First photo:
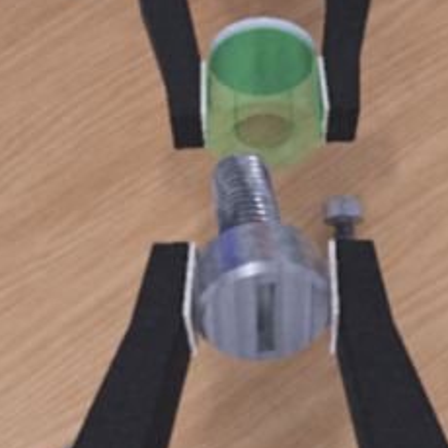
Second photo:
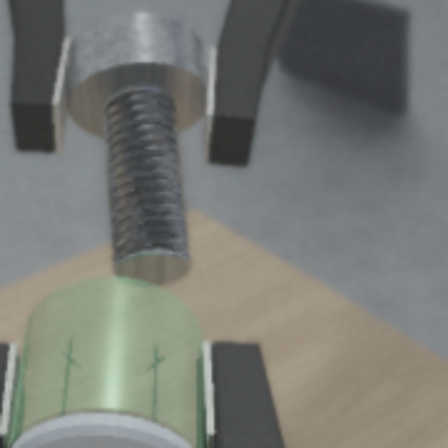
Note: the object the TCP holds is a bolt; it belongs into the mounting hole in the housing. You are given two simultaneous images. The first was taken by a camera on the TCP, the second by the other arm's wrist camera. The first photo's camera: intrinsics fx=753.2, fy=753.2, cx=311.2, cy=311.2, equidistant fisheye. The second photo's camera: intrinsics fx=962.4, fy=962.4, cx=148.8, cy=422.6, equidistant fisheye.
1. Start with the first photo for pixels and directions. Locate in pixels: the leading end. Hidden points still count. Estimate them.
(240, 175)
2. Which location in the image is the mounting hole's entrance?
(264, 138)
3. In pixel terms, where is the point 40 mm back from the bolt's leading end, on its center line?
(265, 316)
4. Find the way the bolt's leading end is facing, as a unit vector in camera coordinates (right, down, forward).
[-0.17, -0.70, 0.69]
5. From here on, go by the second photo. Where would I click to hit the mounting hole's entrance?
(113, 340)
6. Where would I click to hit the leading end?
(152, 271)
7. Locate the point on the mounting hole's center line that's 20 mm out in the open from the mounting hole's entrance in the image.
(121, 244)
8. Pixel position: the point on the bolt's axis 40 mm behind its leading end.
(135, 54)
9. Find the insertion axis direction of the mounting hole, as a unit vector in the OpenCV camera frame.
[-0.03, 0.80, -0.60]
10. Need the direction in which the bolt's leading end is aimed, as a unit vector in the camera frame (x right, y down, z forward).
[0.07, 0.96, -0.27]
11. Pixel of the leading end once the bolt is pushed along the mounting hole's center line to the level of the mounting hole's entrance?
(150, 328)
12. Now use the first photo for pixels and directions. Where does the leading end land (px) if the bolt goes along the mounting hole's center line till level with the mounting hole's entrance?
(240, 131)
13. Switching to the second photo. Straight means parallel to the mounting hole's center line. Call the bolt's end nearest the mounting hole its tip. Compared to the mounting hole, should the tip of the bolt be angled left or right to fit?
Left.
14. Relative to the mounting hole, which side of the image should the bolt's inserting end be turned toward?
Left
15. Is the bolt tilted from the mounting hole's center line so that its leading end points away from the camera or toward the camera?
away
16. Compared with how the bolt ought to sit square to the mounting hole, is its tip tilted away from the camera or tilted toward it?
Away from the camera
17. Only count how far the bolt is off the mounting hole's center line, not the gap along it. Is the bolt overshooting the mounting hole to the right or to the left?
right
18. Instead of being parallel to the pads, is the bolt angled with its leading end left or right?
right
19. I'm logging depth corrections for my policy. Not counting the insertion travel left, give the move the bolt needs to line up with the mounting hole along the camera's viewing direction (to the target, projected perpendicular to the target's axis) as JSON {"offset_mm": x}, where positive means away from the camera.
{"offset_mm": 2.9}
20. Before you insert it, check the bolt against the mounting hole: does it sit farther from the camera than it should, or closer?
Closer
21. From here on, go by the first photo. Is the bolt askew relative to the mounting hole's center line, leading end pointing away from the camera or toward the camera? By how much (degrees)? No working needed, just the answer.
away, 21°
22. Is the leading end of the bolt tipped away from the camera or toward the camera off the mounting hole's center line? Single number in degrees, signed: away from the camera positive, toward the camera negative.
+21
